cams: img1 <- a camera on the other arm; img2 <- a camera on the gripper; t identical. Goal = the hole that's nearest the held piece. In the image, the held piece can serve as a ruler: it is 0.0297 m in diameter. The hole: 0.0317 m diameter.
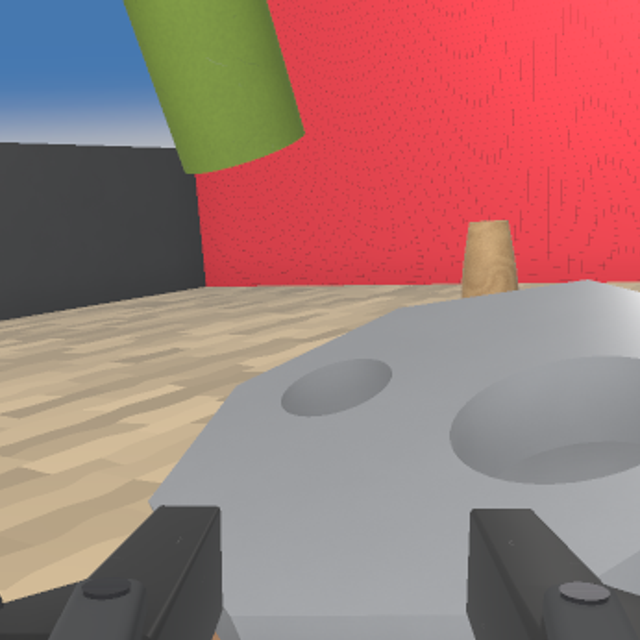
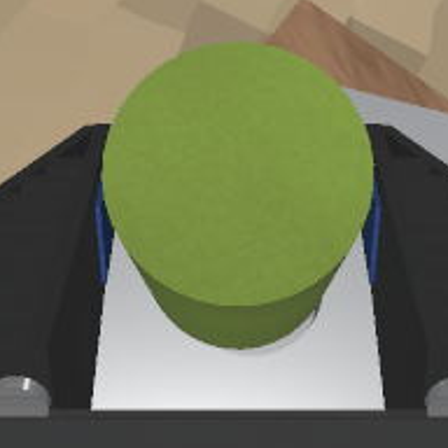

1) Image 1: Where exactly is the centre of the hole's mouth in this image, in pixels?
(336, 386)

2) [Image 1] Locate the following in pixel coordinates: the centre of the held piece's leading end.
(244, 151)

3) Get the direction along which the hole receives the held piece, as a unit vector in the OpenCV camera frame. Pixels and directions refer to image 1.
[0.28, 0.84, 0.47]

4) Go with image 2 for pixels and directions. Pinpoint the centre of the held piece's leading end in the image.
(238, 256)

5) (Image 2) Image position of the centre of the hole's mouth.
(251, 283)

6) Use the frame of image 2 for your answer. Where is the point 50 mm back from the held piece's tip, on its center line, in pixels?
(238, 185)

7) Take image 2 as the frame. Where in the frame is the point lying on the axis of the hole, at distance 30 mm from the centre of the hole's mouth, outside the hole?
(253, 262)

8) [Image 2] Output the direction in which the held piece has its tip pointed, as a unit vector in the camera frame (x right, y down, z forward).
[0.00, 0.21, 0.98]

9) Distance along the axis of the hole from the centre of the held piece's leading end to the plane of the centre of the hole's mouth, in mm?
66.8 mm

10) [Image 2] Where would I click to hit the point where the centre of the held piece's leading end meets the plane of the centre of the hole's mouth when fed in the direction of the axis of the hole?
(238, 306)

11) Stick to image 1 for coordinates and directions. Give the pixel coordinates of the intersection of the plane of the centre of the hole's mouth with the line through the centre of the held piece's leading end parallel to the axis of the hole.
(324, 397)

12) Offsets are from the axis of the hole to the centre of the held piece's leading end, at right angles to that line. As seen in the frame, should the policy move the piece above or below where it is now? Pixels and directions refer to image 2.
Above
